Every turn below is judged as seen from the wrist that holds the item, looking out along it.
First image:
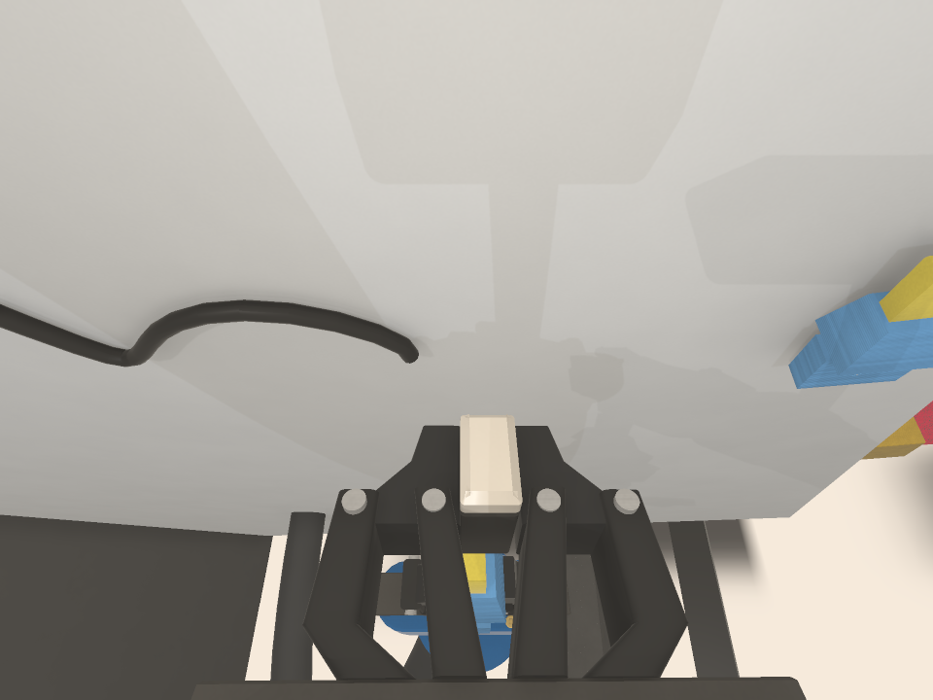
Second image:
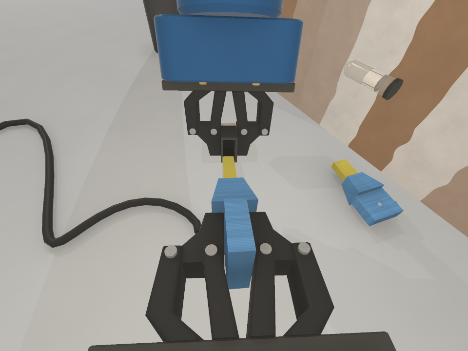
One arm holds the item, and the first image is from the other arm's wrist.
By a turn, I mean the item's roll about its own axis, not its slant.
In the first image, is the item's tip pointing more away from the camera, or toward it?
Toward
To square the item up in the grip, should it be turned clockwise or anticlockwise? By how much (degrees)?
0.1° anticlockwise
